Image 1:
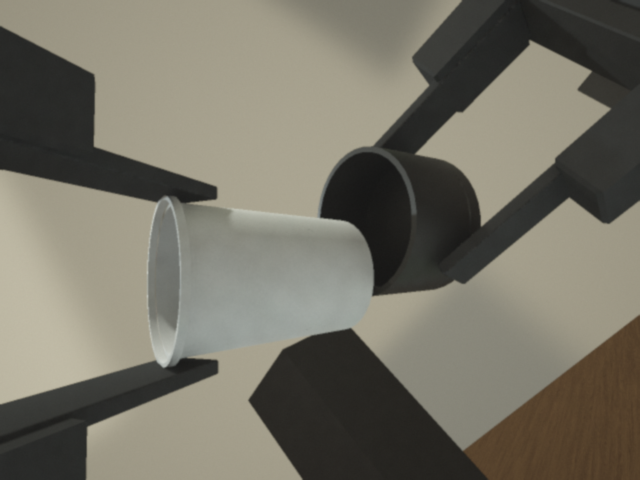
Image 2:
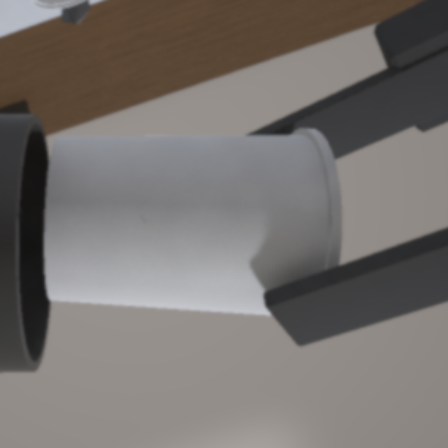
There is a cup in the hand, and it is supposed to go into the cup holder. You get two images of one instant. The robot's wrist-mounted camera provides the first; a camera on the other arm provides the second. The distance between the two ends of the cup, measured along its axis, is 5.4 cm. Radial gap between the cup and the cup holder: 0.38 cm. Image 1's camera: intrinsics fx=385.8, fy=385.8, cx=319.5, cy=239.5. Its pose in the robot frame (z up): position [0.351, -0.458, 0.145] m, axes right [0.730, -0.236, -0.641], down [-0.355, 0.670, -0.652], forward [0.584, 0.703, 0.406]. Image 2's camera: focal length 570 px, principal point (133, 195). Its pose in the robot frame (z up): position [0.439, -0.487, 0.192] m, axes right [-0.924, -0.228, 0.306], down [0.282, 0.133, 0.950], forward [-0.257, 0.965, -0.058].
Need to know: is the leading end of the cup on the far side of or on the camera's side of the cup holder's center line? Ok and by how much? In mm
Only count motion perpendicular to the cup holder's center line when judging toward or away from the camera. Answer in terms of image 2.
far side, 19 mm
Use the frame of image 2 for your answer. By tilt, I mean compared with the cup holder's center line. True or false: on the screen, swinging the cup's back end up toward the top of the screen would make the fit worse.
False
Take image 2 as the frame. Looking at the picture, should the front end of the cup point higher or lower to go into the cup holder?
lower
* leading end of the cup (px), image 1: (338, 274)
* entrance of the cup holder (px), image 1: (358, 222)
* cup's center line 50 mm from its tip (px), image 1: (179, 279)
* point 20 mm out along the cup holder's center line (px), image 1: (303, 219)
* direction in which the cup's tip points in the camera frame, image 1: [0.84, 0.02, 0.54]
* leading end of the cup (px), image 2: (55, 218)
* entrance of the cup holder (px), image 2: (39, 240)
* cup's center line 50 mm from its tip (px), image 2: (284, 225)
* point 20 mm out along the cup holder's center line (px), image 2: (148, 239)
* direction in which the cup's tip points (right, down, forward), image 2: [-1.00, -0.03, -0.03]
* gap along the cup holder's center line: 1 mm
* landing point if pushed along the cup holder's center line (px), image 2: (51, 218)
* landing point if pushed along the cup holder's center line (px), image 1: (340, 274)
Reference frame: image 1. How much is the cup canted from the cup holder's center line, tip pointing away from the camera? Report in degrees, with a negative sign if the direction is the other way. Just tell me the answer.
-2
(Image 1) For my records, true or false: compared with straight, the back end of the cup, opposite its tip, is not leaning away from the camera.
False
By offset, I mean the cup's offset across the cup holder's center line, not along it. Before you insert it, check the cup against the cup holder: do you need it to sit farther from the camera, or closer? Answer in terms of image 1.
Closer
